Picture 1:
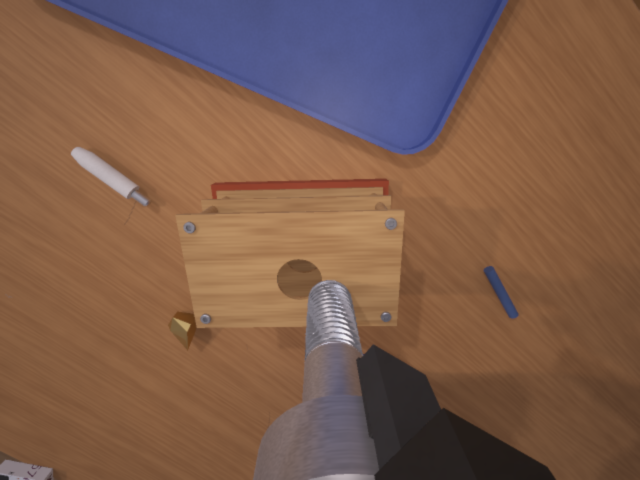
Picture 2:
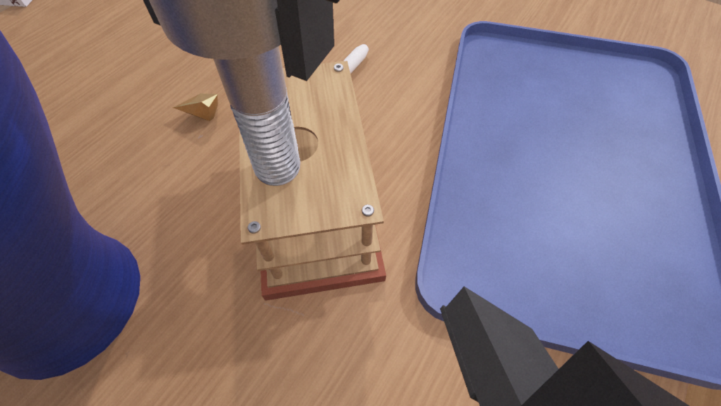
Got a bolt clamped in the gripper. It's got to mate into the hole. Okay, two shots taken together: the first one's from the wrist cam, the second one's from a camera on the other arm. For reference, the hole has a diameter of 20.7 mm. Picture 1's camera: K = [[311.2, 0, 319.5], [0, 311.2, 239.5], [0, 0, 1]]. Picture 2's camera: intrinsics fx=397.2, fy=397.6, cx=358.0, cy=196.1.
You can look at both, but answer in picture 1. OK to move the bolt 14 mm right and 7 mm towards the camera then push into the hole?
Not yet. That move goes the wrong way. Move the bolt 14 mm left and 7 mm towards the camera. Then slide it straight in.
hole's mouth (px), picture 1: [299, 280]
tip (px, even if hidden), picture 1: [329, 298]
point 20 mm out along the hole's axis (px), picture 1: [295, 303]
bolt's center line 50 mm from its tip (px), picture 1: [335, 380]
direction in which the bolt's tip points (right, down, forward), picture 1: [-0.01, -0.32, 0.95]
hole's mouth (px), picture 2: [295, 143]
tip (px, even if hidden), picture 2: [277, 167]
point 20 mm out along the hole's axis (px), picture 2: [288, 112]
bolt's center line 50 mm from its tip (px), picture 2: [253, 79]
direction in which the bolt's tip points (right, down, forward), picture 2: [-0.02, 0.50, 0.86]
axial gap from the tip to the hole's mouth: 2 mm
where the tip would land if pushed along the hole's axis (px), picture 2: [278, 170]
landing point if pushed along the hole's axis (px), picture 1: [329, 296]
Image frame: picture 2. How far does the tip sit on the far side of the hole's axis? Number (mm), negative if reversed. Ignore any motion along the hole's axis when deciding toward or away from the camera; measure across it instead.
-12
